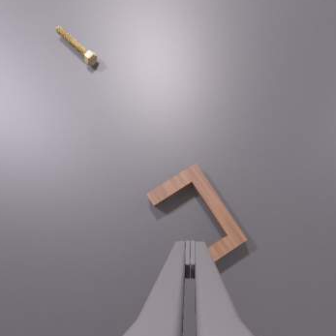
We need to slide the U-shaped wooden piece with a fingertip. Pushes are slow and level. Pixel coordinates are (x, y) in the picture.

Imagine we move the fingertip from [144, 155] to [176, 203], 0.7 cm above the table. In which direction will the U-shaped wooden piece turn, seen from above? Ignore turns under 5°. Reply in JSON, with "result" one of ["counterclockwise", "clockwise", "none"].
{"result": "counterclockwise"}
